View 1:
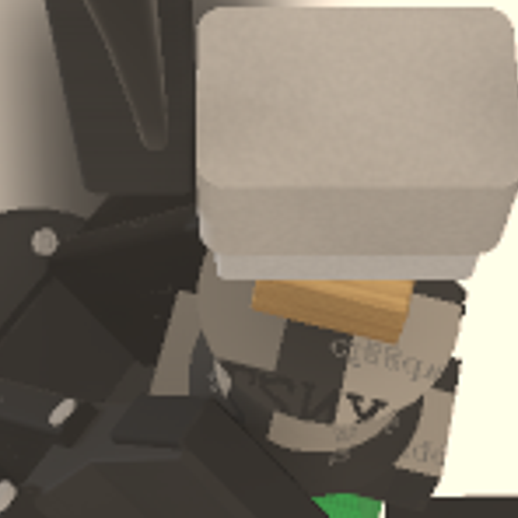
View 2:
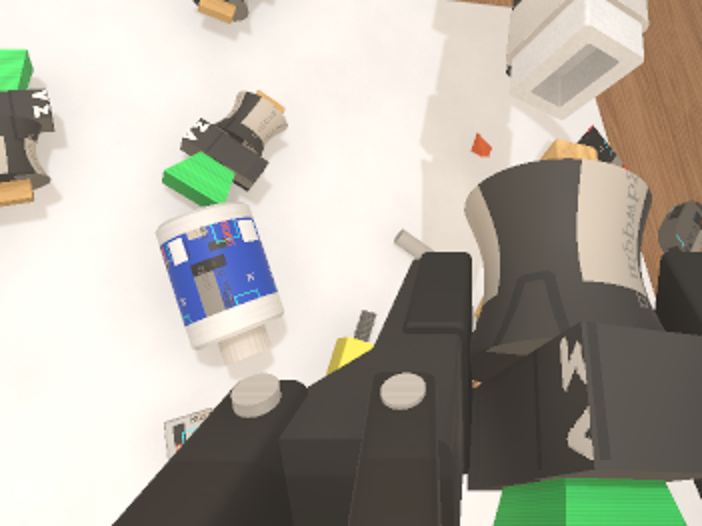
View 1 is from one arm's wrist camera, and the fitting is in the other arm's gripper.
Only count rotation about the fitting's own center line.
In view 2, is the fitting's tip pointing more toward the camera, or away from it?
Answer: Away

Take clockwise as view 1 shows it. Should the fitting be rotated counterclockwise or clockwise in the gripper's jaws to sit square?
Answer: Clockwise

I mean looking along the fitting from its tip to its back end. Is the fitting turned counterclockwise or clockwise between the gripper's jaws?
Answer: Counterclockwise
